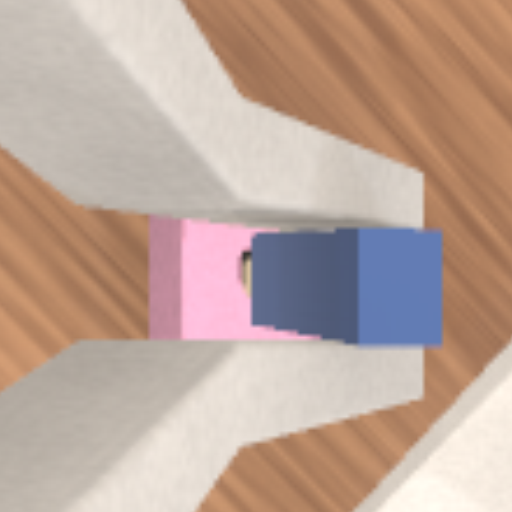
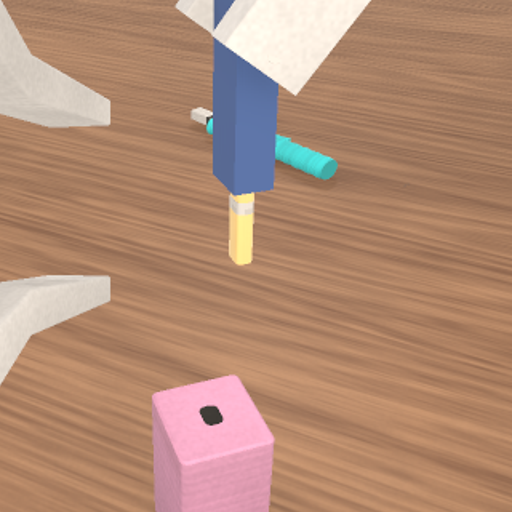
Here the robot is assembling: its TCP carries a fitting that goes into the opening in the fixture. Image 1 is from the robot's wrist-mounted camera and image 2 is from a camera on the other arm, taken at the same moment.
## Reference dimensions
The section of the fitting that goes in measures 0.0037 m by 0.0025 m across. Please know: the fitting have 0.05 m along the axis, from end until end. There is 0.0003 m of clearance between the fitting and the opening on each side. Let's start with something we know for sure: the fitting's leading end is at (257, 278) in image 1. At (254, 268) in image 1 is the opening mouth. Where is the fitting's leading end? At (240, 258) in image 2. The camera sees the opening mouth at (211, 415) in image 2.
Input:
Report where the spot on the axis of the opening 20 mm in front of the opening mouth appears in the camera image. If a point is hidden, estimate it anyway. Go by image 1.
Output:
(294, 260)
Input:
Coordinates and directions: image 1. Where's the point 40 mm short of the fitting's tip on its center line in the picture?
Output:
(363, 285)
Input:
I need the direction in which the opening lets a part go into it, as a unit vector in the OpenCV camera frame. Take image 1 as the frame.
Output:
[-0.37, 0.00, 0.93]
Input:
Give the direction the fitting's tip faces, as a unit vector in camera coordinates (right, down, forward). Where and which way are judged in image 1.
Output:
[-0.37, -0.04, 0.93]
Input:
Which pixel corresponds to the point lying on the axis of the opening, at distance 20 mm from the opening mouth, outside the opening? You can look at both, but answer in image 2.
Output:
(213, 308)
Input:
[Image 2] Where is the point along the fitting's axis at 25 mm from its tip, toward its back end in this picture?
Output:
(244, 84)
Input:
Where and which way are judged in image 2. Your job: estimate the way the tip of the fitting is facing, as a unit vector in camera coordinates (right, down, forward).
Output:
[0.01, 0.88, 0.47]
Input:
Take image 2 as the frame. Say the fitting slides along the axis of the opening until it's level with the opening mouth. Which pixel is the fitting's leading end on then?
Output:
(234, 399)
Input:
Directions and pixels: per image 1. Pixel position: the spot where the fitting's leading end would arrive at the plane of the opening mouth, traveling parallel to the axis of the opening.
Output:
(209, 286)
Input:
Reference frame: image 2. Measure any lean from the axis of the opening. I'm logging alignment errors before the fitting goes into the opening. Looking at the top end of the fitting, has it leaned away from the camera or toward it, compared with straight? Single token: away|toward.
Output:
away
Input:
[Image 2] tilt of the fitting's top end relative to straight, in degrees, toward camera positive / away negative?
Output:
-2°
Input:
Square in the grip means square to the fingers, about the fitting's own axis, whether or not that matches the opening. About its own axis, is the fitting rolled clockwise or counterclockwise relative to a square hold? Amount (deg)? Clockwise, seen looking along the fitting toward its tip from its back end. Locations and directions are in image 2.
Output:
0 deg
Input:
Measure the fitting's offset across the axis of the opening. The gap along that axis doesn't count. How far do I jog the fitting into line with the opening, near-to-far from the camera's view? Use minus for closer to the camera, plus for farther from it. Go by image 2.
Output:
-4 mm
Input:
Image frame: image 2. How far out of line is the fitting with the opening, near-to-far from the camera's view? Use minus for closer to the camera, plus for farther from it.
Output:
+4 mm
